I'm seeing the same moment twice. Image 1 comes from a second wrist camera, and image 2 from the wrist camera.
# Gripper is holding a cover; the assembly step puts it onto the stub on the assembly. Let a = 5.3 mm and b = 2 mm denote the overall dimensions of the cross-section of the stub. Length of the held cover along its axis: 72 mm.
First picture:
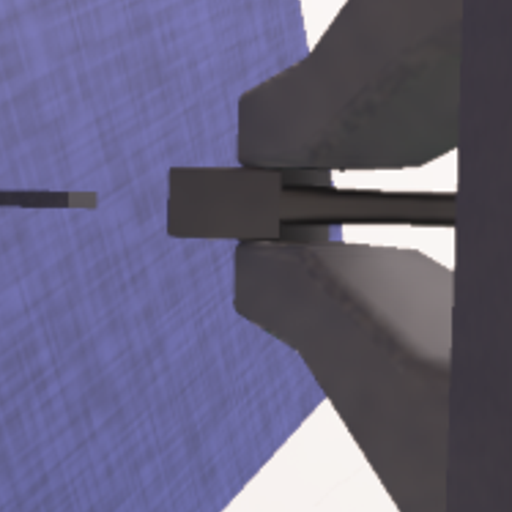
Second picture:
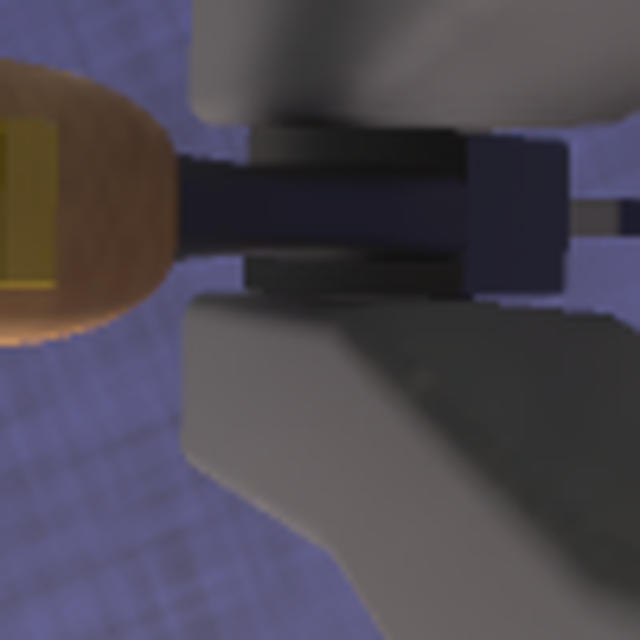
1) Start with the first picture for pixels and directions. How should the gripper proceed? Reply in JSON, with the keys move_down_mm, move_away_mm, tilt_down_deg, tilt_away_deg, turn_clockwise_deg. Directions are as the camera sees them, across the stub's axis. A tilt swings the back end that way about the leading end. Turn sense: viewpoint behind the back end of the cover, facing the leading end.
{"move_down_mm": -0.1, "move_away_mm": 0.0, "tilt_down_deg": 0, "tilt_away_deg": 0, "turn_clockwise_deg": 0}

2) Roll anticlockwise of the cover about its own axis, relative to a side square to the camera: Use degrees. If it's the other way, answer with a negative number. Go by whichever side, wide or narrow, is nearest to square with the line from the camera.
0
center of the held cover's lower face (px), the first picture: [194, 202]
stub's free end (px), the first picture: [83, 200]
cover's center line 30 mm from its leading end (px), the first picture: [439, 209]
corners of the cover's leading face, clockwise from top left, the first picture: [166, 166], [222, 170], [220, 236], [165, 237]
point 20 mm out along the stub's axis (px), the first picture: [224, 202]
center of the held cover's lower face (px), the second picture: [466, 215]
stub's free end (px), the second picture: [570, 216]
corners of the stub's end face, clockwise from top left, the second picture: [525, 197], [617, 199], [616, 236], [524, 233]
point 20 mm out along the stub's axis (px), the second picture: [436, 216]
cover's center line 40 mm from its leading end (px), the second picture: [95, 205]
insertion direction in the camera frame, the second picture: [0.40, -0.05, 0.92]
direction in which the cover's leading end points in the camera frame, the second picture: [0.40, -0.04, 0.92]
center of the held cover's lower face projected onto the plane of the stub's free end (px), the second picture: [570, 215]
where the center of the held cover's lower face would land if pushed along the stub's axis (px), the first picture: [83, 200]

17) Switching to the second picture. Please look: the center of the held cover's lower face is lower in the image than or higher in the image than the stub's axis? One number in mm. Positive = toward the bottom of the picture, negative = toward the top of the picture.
-0.1
